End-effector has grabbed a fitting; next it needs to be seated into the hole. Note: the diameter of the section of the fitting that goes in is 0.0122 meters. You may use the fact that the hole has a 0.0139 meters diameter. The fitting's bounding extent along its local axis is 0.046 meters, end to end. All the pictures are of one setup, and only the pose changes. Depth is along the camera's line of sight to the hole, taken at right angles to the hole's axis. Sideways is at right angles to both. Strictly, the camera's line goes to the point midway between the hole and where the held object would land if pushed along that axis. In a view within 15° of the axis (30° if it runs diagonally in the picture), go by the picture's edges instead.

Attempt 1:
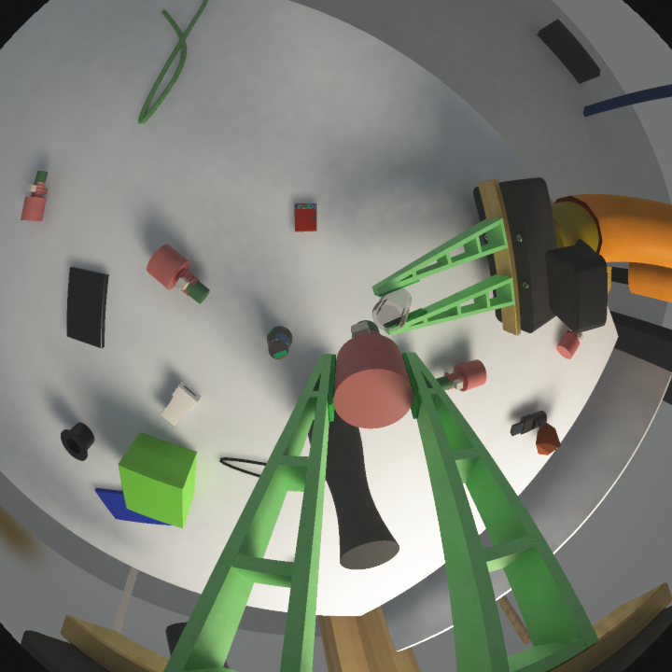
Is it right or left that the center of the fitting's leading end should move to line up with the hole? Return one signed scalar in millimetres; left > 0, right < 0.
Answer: -6

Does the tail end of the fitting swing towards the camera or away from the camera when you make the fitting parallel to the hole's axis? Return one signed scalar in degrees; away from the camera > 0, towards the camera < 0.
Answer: 10

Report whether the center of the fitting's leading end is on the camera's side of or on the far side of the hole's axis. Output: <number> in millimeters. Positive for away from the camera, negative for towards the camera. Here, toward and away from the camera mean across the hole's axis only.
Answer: -2

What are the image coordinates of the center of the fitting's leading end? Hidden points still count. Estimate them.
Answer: (365, 331)

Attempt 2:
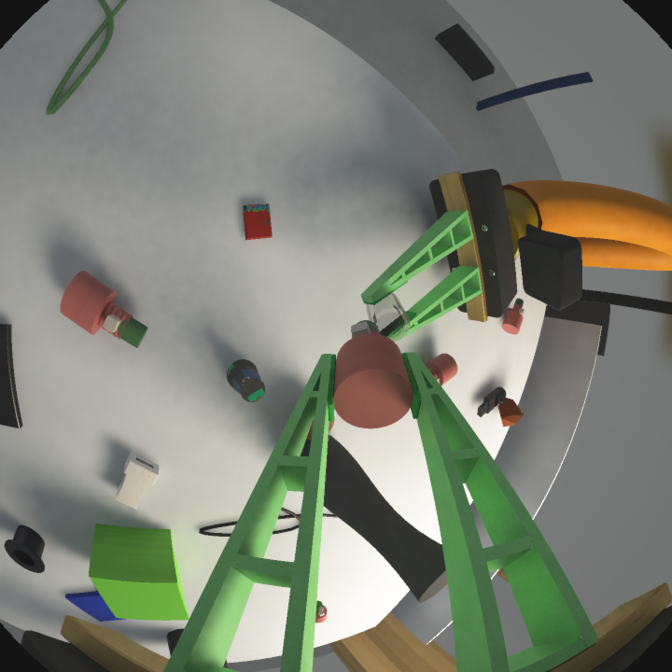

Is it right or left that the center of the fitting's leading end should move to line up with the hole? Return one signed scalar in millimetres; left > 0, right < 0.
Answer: -12

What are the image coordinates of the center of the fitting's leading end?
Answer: (365, 331)

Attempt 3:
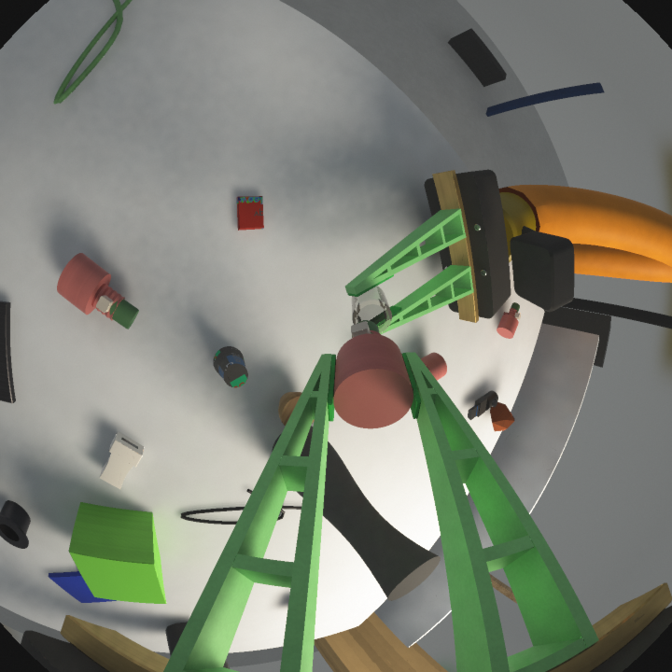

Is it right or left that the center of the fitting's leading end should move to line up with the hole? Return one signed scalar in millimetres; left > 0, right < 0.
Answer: -4

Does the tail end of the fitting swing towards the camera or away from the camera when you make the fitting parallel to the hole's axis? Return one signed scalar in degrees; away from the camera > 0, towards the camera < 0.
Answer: 0

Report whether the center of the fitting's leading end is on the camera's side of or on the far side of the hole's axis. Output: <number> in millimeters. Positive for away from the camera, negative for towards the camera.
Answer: 2

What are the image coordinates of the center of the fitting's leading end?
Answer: (365, 331)

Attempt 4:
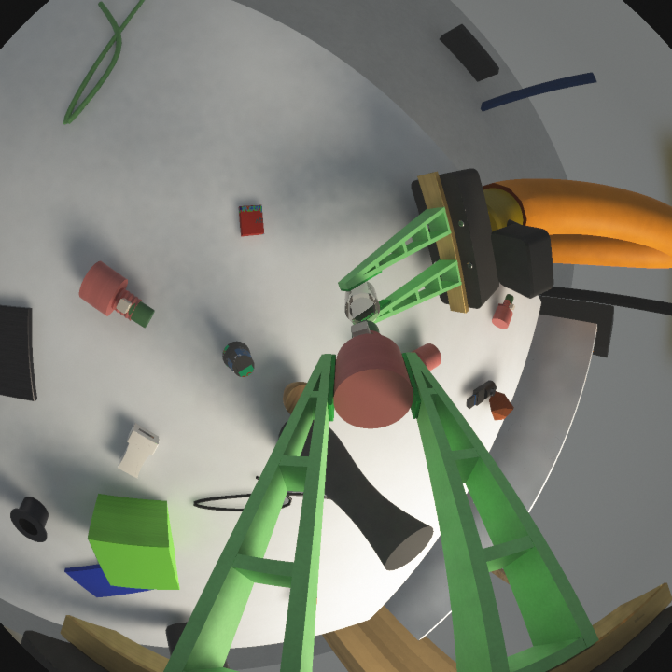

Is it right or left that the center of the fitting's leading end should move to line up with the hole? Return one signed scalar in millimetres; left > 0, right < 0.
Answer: 0

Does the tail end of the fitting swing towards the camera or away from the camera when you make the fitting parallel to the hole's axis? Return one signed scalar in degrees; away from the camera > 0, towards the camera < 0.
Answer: 0

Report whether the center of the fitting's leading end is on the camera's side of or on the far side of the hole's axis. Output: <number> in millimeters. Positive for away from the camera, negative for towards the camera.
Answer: 0

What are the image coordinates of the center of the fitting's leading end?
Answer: (365, 331)
